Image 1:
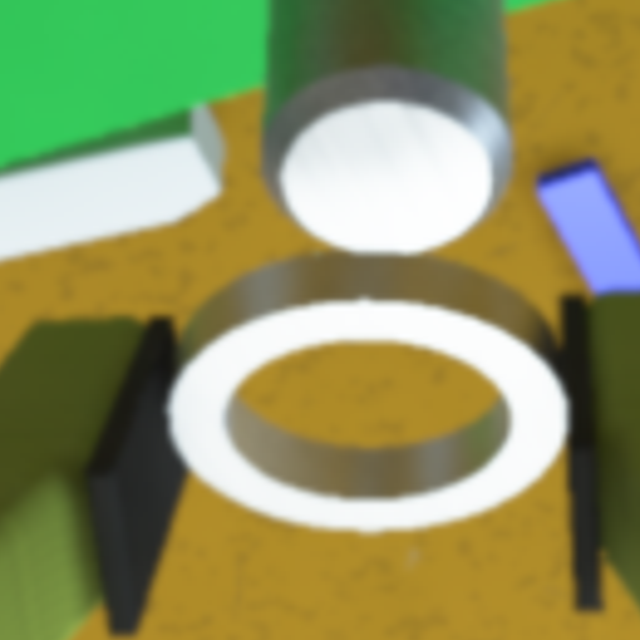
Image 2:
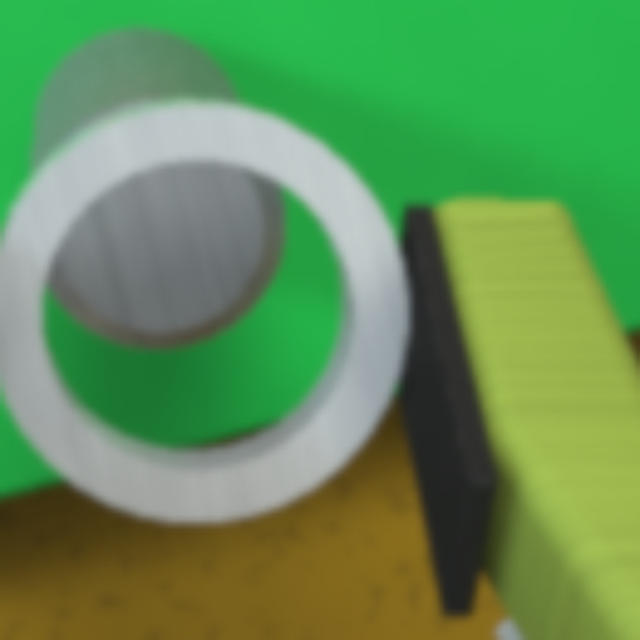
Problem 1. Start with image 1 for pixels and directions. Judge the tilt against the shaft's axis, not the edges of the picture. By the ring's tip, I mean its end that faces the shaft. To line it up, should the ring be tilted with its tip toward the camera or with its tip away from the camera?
Tilt it 5° with its tip away from the camera.

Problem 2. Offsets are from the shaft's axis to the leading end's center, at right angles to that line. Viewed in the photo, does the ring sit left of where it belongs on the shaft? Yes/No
Yes
